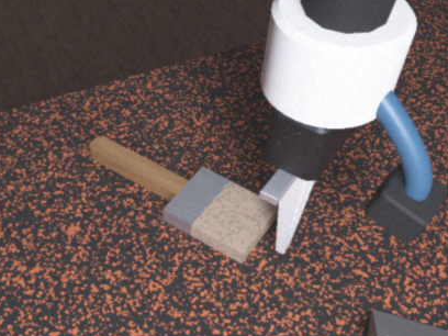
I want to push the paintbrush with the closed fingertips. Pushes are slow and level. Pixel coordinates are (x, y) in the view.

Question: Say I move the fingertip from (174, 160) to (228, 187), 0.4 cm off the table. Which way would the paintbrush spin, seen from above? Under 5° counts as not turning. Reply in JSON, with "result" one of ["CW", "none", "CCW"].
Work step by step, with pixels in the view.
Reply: In the view, it goes mostly right.
The center of mass is at (190, 196).
The push's line passes above the center of mass.
Pushing right, above the center of mass, turns it clockwise.
Answer: {"result": "CW"}
